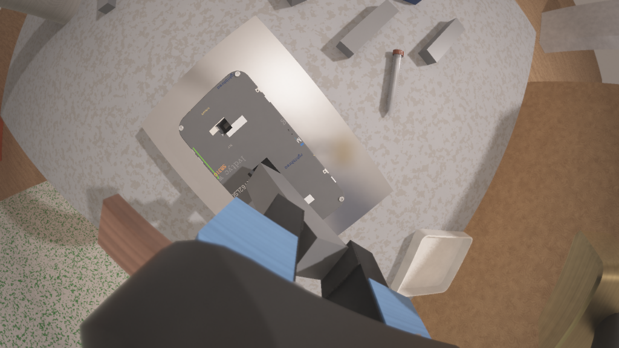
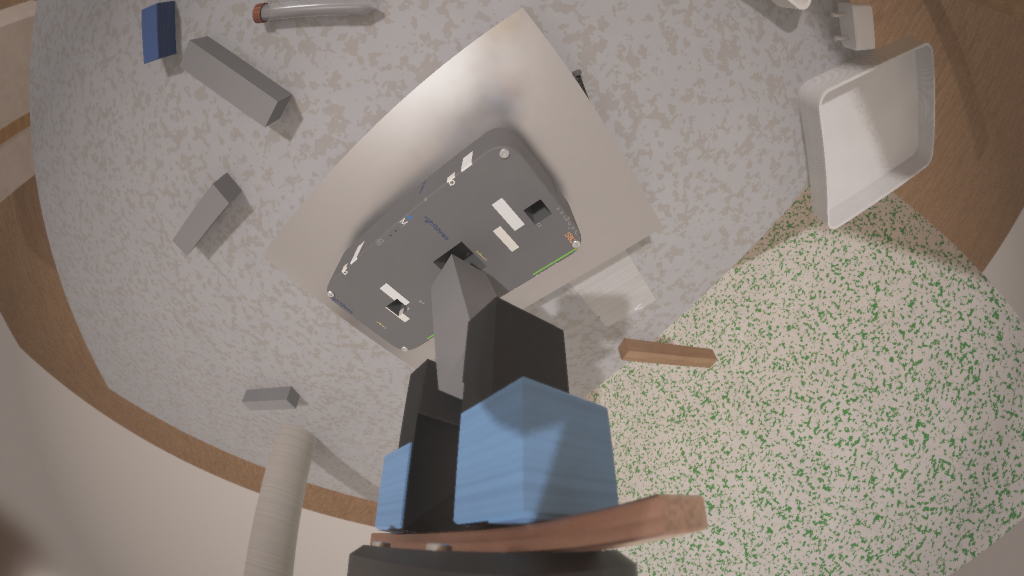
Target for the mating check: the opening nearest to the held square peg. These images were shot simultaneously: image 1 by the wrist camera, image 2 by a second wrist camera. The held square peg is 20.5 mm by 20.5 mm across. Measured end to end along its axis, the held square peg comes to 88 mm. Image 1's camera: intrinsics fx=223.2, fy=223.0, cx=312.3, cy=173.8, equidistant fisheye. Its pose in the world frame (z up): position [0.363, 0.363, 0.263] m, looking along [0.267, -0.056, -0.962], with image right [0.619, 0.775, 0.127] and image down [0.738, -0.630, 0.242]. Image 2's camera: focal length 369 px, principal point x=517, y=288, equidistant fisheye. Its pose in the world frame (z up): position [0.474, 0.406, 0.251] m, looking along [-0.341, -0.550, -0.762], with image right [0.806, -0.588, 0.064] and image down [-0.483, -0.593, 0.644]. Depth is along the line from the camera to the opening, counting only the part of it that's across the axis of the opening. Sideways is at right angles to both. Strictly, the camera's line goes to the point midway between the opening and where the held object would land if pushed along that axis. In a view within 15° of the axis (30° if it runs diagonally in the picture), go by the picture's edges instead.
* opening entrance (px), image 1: x=265, y=175
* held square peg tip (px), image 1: x=264, y=180
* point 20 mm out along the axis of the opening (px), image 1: x=263, y=182
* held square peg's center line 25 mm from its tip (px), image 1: x=274, y=195
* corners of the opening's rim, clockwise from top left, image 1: x=247, y=174, x=266, y=157, x=283, y=176, x=264, y=192
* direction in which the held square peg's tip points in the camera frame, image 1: [-0.45, -0.37, 0.81]
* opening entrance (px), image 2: x=459, y=264
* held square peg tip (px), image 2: x=458, y=280
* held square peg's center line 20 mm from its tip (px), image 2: x=462, y=294
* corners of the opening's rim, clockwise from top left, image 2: x=432, y=262, x=461, y=241, x=486, y=266, x=458, y=285
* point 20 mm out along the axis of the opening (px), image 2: x=457, y=288
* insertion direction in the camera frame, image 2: [-0.06, -0.64, 0.76]
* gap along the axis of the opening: 13.8 mm
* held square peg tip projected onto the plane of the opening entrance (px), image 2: x=459, y=264
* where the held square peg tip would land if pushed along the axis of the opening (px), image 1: x=265, y=175

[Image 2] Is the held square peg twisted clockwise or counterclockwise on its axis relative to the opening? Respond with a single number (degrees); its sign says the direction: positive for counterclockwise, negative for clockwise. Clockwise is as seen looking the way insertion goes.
16

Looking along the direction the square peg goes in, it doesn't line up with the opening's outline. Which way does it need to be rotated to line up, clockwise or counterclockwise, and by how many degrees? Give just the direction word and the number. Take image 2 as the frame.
clockwise 16

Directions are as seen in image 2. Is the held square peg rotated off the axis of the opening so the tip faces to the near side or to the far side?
far side

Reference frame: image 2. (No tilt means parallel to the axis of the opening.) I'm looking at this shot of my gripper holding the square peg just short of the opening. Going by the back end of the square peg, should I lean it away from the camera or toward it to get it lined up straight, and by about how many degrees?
Away from the camera, 21°

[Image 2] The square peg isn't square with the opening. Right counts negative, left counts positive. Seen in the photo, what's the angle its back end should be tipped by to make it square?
7°

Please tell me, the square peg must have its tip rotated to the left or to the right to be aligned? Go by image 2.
To the right.
